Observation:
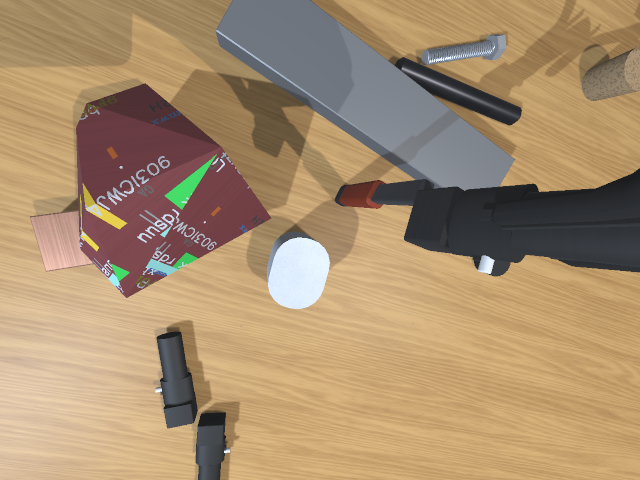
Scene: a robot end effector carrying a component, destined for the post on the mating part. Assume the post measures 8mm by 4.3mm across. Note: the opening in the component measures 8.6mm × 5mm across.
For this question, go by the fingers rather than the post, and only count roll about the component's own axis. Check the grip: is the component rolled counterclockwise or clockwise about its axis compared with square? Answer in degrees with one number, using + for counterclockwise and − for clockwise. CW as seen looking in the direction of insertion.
+8.2

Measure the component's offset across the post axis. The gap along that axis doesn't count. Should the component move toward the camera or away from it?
away

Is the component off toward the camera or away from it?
toward

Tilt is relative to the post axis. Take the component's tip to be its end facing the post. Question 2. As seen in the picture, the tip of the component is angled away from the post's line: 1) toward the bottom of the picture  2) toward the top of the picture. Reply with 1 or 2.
1

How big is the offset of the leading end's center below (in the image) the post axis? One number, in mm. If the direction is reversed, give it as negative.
+8.4

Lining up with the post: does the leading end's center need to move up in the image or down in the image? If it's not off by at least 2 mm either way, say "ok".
up

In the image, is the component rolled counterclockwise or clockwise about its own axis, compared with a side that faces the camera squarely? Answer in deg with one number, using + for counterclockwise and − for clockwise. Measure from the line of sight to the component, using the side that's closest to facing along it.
-17.9

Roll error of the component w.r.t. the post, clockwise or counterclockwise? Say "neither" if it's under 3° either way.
counterclockwise

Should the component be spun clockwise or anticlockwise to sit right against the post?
clockwise

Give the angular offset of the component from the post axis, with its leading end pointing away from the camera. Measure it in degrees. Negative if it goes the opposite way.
-15.9

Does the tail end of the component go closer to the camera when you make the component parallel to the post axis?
yes

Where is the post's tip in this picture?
[423, 192]

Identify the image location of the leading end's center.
[423, 220]

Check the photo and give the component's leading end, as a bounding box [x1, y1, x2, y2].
[402, 189, 443, 251]

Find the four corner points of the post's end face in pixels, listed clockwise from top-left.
[424, 177], [435, 184], [423, 207], [412, 200]

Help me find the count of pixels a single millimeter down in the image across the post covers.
3.2

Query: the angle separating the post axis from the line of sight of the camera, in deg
30.2°

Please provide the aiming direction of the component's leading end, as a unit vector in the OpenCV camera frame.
[-0.46, -0.07, 0.89]

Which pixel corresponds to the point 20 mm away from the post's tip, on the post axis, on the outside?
[466, 190]

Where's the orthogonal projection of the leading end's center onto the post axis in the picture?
[439, 192]

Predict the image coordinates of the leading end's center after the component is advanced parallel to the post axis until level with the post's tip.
[409, 219]

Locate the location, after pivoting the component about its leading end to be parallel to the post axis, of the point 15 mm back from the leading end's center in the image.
[456, 225]
